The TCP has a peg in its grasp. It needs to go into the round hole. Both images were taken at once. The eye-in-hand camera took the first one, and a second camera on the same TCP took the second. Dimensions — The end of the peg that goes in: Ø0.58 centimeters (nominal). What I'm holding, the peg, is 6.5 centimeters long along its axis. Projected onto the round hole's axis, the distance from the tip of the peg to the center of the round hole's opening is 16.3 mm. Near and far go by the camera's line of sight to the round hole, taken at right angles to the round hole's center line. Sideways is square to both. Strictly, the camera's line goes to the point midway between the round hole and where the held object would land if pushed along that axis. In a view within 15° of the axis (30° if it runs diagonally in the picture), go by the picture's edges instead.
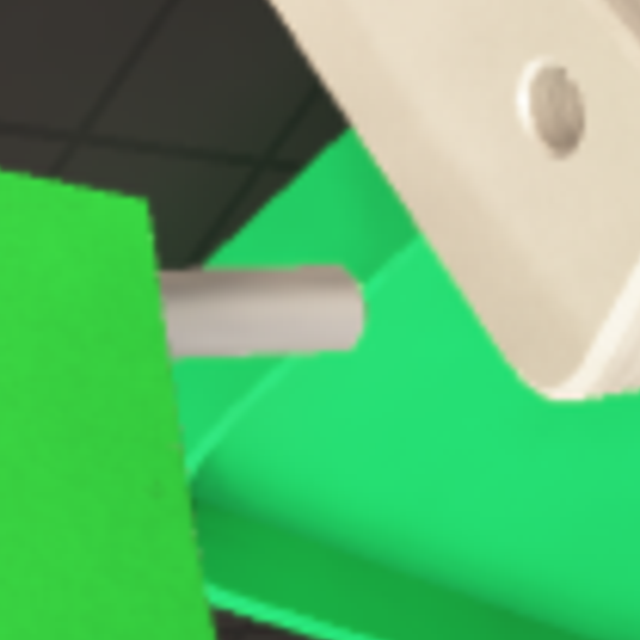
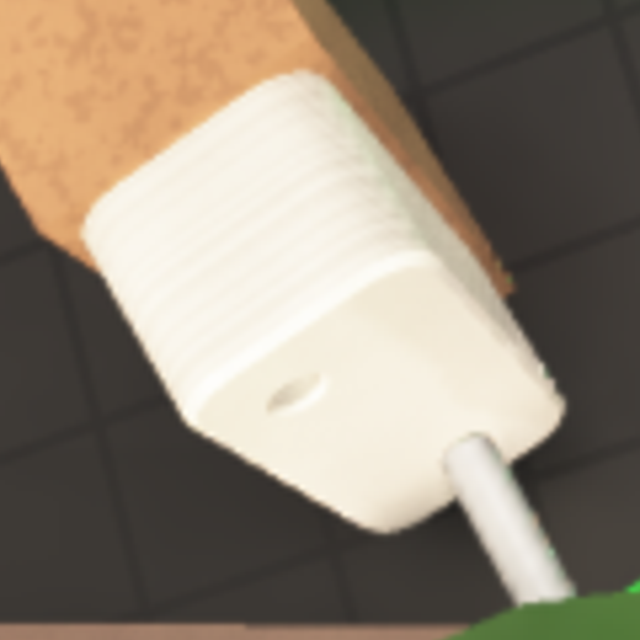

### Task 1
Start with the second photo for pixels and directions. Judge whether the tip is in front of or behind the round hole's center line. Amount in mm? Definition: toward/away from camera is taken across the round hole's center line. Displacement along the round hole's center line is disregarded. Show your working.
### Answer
The second photo: tip at [462, 442], round hole at [297, 395]
The first photo: tip at [349, 307], round hole at [550, 108]
Let g be the gap along the axis, d the offset away from the second photo's camera, and s the offset to the right in the second photo
s ≈ 12.0 mm
In the second photo it looks 12.0 mm out along the axis: 0.92 g + 0.4 d - 0.01 s = 12.0
In the first photo it looks 12.3 mm across the axis (down is positive): -0.85 d + 0.53 s = 12.3
Solving: g = 16.2 mm, d = -7.0 mm
=> 7.0 mm in front
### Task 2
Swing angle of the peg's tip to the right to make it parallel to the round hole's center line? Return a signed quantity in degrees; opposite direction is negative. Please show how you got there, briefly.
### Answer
Tip at [462, 442]
10 mm back along its center line: [508, 529]
If it were straight, that would be at [512, 525]
The difference has a component of 4.7 px to the left
At about 10.19 px/mm, that's 4.7 / 10.19 = 0.5 mm
Its tail end leans asin(0.5 / 10) = 3° that way, so its tip points to the right
=> -3
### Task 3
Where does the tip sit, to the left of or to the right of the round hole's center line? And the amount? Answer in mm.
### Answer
12.0 mm right
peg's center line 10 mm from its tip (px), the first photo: [233, 311]
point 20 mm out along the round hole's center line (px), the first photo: [331, 129]
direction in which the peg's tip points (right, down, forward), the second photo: [-0.46, -0.87, 0.15]
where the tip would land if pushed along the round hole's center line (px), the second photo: [383, 311]
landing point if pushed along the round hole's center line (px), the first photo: [526, 283]
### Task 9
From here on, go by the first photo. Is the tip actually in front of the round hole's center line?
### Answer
no
